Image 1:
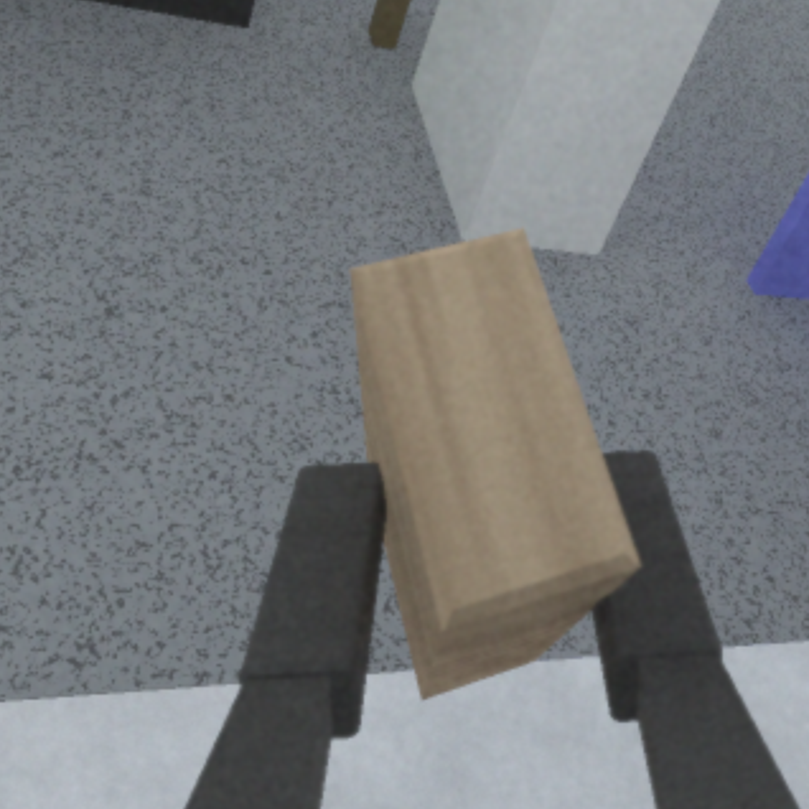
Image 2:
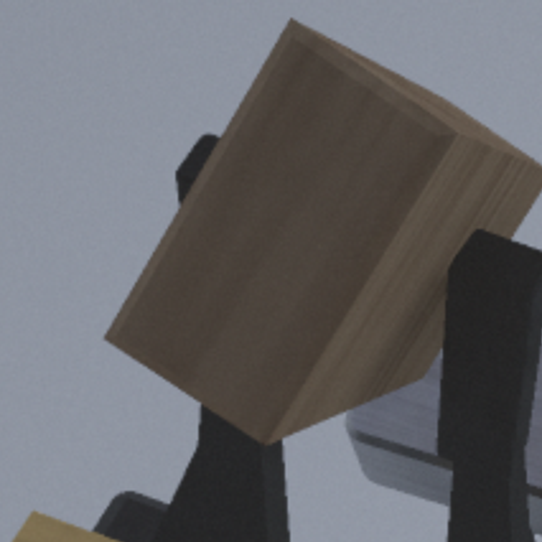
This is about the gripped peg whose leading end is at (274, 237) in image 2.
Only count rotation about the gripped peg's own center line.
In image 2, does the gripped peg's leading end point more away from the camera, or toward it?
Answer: Toward
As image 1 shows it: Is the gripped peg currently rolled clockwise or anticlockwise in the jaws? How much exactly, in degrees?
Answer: Anticlockwise, 15 deg
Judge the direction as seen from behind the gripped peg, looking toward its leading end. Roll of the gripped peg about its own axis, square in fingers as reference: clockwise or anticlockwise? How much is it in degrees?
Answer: Anticlockwise, 15 deg
